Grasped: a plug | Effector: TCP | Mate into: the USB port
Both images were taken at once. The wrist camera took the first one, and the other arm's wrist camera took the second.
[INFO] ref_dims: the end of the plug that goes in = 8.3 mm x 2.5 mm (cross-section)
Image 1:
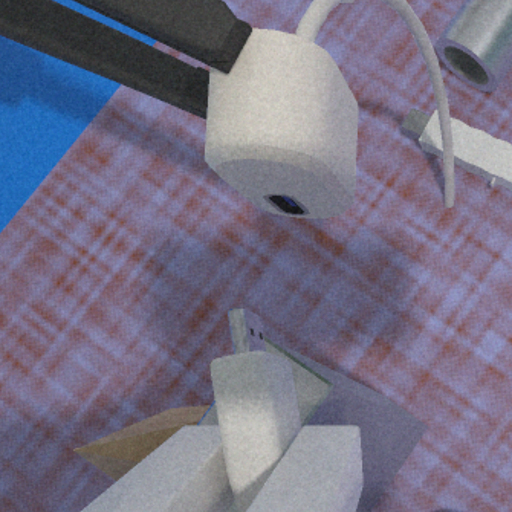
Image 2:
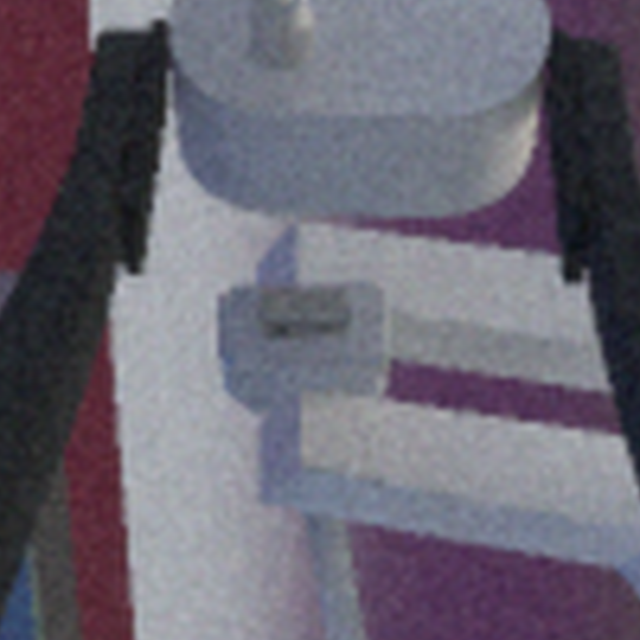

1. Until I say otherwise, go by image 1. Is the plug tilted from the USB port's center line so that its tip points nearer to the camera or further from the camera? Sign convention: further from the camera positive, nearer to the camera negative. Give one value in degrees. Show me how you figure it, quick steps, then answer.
If it were straight, the plug would be seen about 82° from end-on
It's seen about 77° from end-on
Its tail end leans 82 - 77 = 5° nearer to the camera, so its tip points further from the camera
Answer: 5
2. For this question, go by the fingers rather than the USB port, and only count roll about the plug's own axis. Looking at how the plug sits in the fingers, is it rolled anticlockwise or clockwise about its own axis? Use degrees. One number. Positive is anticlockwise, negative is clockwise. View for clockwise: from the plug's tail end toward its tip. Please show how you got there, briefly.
Across its tip, its midline runs from (235, 314) to (252, 311)
Square in the fingers, that would run from (235, 314) to (252, 311)
So it's rolled about 0°
Answer: 0
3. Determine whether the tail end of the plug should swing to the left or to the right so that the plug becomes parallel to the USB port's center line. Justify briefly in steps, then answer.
Tip at (244, 313)
20 mm back along its center line: (266, 451)
If it were straight, that would be at (235, 453)
The difference has a component of 30.8 px to the right
At about 7.54 px/mm, that's 30.8 / 7.54 = 4.1 mm
Its tail end leans asin(4.1 / 20) = 12° that way, so its tip points to the left
Answer: Left
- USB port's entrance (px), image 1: (287, 204)
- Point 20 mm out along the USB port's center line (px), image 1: (280, 339)
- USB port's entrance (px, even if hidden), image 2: (281, 154)
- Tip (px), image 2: (302, 303)
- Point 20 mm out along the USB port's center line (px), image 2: (282, 273)
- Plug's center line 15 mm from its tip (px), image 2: (304, 345)
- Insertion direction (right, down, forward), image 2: [0.02, -0.57, -0.82]
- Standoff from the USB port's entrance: 16.5 mm
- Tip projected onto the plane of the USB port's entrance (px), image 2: (302, 206)
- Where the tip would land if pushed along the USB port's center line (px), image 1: (250, 200)
